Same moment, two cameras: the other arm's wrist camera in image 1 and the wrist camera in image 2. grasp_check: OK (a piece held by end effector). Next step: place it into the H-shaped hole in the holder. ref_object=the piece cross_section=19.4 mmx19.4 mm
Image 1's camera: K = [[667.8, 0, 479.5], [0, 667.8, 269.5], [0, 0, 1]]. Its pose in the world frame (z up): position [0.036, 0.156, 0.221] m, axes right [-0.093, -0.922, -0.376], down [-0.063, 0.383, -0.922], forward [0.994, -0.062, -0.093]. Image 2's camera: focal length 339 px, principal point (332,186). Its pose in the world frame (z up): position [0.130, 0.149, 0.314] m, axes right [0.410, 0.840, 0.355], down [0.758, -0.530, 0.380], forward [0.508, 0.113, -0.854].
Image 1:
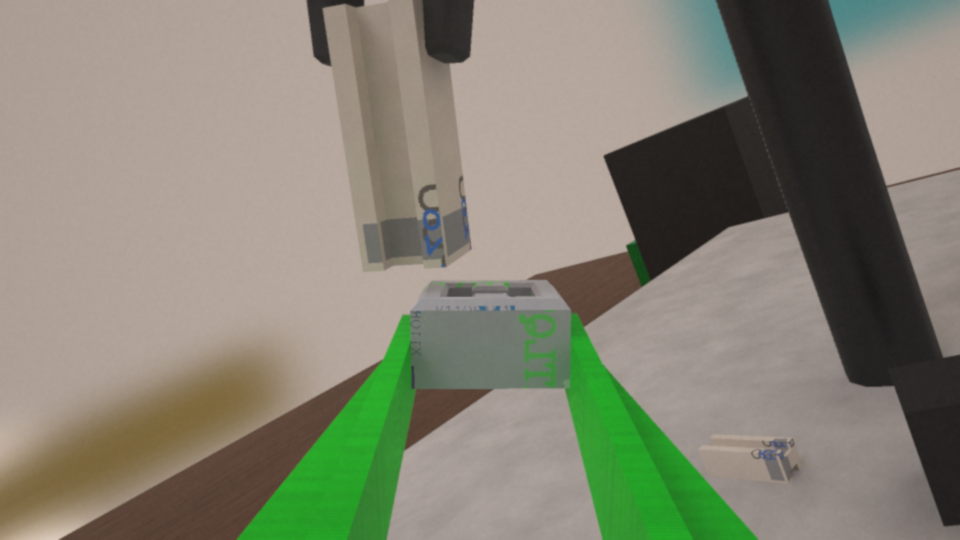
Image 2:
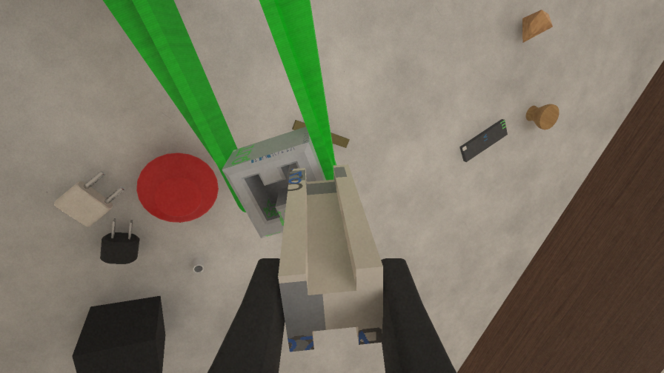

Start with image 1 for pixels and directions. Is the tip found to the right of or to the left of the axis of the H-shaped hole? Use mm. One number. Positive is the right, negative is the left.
-16.2
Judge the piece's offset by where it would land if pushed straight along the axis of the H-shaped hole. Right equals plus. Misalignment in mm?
-16.2 mm
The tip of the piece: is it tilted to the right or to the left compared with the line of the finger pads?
Right
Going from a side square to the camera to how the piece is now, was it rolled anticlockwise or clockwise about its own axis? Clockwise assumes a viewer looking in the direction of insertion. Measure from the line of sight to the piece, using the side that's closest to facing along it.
Clockwise
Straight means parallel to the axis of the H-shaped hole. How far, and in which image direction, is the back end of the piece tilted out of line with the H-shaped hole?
6° to the left
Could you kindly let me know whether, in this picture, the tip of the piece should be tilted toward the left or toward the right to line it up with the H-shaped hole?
The tip should be tilted toward the left.
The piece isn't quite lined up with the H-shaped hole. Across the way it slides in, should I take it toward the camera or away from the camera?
toward
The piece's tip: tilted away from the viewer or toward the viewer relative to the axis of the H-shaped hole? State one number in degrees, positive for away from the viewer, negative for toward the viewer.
5
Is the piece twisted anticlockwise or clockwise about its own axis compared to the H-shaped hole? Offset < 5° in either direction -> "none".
Clockwise
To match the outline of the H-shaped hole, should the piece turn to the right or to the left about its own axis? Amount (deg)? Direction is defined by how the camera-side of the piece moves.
Right, 16°
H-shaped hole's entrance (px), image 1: (490,289)
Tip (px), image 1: (419,260)
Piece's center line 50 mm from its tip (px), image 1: (388,32)
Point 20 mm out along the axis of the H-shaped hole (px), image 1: (490,202)
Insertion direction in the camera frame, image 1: [0.01, 0.99, 0.12]
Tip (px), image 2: (321,193)
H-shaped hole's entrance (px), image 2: (280,194)
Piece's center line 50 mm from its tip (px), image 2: (331,293)
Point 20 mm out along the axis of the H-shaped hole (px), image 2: (271,228)
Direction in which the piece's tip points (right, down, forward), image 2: [-0.07, -0.40, 0.91]
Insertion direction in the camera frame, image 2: [0.00, -0.51, 0.86]
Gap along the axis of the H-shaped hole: 6.8 mm
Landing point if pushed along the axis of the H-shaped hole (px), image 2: (321,183)
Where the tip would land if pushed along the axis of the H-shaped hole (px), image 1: (420,289)
